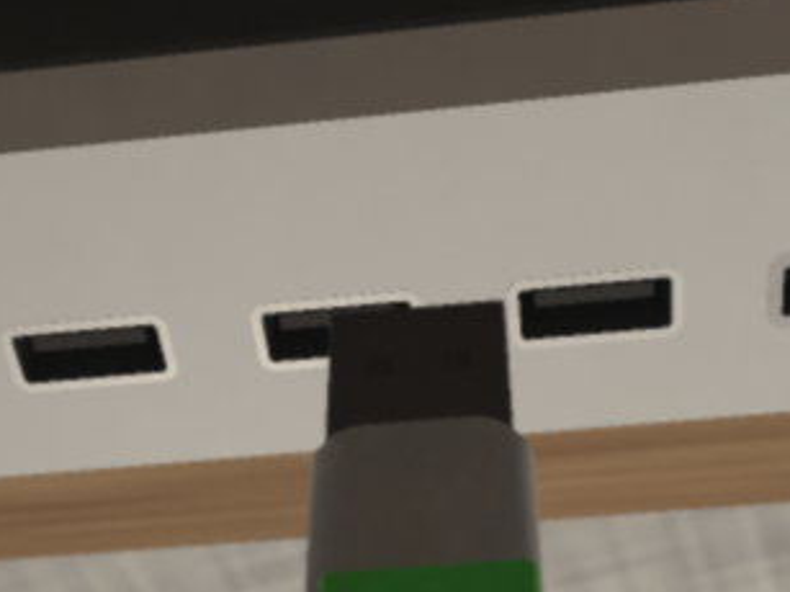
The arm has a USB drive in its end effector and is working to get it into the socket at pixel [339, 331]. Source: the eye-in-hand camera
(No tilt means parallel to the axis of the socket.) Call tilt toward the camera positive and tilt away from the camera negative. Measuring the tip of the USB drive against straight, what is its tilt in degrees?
+10.5°
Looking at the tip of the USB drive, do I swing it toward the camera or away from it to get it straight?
Away
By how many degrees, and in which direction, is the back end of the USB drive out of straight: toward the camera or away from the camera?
10.5°, away from the camera
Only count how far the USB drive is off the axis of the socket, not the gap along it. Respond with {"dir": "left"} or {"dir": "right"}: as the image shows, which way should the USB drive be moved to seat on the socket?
{"dir": "left"}
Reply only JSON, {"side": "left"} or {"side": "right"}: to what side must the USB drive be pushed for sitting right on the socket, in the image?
{"side": "left"}
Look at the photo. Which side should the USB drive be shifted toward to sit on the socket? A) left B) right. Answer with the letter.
A
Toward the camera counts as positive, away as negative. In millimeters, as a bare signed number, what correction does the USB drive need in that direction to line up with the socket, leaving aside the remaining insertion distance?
-11.3
